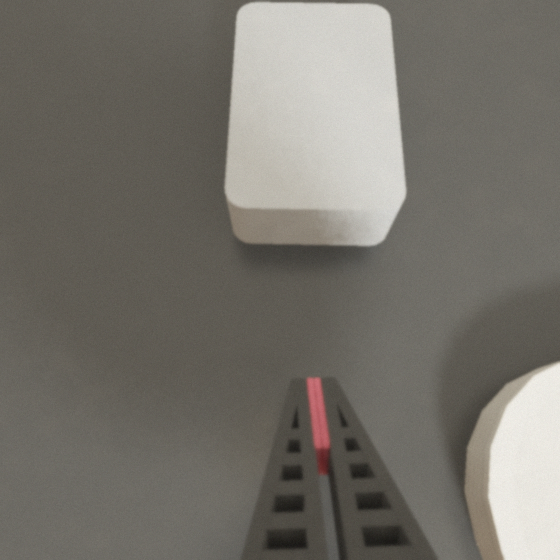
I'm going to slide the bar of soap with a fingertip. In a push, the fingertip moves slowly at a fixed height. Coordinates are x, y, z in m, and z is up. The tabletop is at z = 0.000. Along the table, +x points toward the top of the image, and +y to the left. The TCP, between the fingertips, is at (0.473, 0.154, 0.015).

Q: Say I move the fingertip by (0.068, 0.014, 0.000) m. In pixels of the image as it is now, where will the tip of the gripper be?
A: (265, 183)

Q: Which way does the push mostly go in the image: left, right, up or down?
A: up

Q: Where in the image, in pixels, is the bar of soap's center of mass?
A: (311, 121)

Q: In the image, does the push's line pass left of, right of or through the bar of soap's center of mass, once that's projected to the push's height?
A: Left of it

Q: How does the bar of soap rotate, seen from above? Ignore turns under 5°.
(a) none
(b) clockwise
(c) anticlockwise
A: b
